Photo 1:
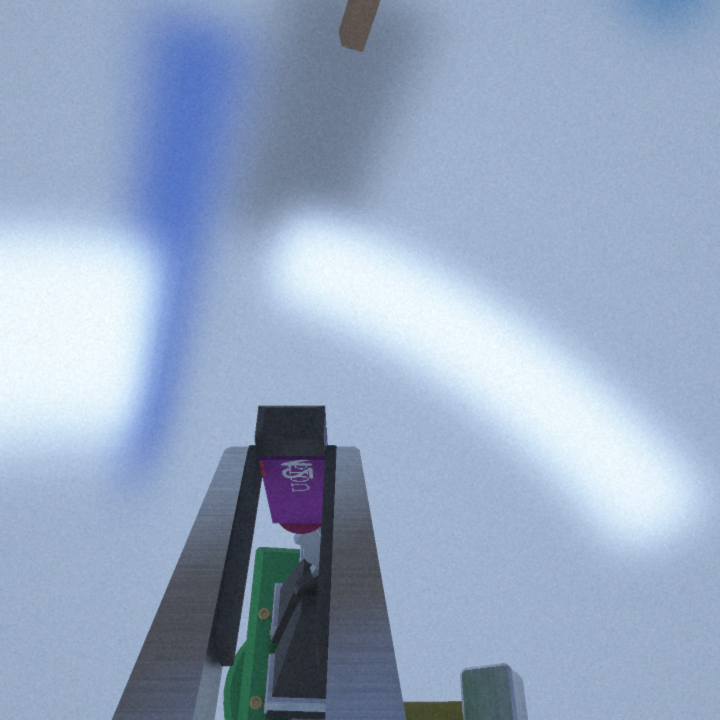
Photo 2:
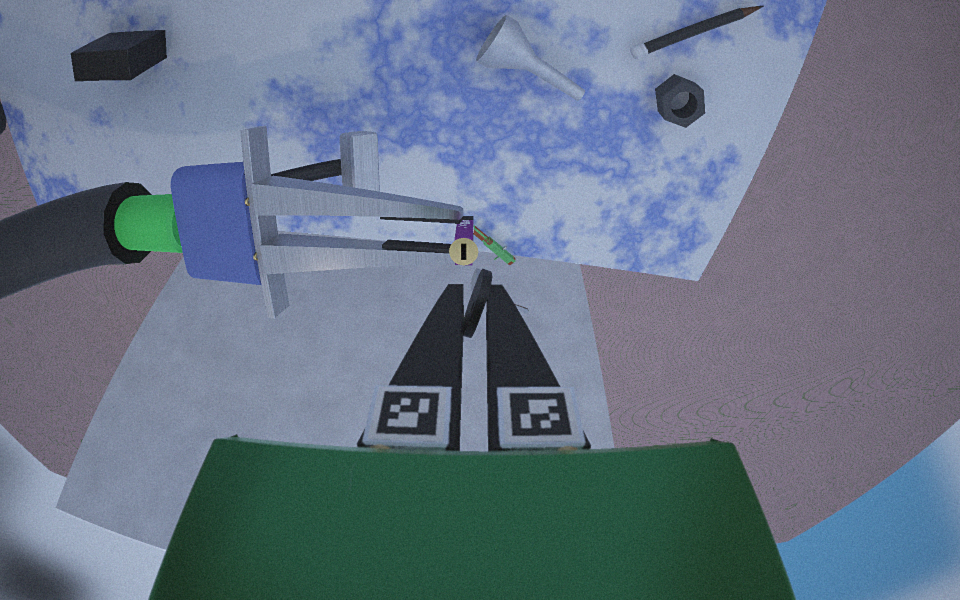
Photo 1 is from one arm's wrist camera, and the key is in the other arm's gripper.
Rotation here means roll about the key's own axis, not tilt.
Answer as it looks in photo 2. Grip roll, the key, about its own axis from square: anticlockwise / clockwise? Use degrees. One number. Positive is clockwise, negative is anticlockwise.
19
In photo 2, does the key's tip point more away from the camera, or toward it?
Away
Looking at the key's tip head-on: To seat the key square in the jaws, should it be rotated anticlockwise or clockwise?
Clockwise
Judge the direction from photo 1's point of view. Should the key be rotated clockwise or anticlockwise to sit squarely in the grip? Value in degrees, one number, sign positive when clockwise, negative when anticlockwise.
19
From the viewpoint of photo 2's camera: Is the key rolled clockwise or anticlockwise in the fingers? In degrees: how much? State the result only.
Clockwise, 19°
